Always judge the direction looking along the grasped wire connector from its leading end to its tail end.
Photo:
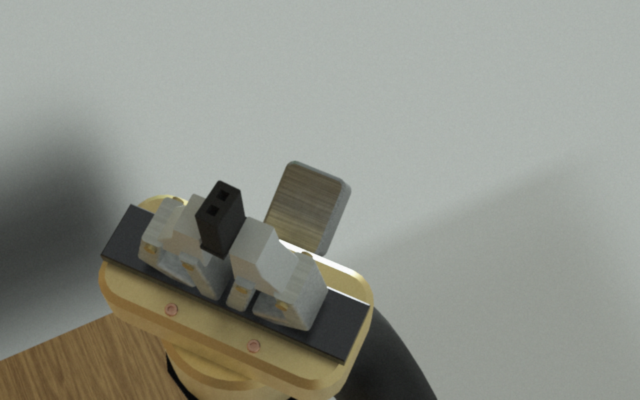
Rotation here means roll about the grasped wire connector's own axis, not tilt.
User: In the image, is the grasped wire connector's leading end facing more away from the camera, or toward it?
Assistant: toward

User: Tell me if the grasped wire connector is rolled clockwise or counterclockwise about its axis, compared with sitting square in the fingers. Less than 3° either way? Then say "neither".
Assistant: clockwise
